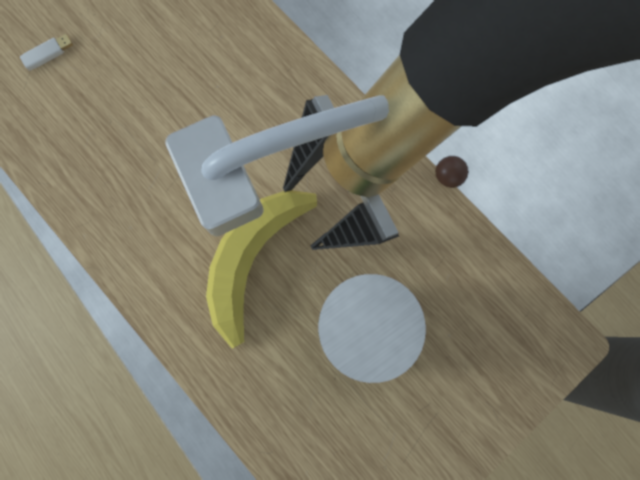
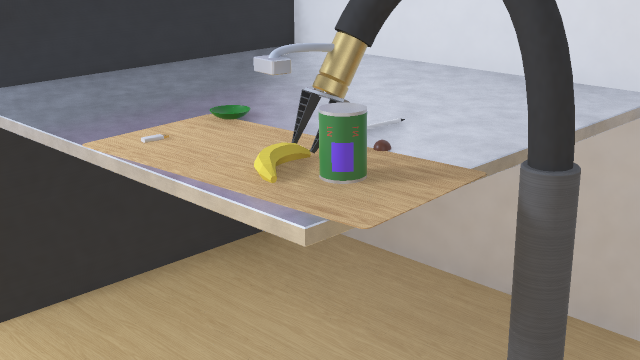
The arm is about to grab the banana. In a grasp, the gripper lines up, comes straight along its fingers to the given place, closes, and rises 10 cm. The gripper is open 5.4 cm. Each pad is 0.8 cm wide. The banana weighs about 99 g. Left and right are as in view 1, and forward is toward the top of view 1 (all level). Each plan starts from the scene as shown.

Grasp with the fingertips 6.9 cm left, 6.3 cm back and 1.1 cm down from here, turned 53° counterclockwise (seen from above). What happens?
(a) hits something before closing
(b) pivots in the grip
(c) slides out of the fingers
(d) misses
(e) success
e

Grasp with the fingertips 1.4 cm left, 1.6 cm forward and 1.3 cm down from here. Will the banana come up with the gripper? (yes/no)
yes

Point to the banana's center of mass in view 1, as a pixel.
(247, 253)

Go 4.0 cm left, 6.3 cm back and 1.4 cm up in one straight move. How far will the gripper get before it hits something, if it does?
About 0.1 cm

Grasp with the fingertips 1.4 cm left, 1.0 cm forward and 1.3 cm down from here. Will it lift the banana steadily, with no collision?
Yes.

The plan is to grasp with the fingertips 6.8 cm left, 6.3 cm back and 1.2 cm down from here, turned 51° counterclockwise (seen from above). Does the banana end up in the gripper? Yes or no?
Yes

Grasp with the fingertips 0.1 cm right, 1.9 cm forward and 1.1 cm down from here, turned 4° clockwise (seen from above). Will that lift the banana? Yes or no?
No

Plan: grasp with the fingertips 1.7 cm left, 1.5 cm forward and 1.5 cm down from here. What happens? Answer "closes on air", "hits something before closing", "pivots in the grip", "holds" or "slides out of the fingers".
holds

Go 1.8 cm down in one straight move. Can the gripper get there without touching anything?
No.
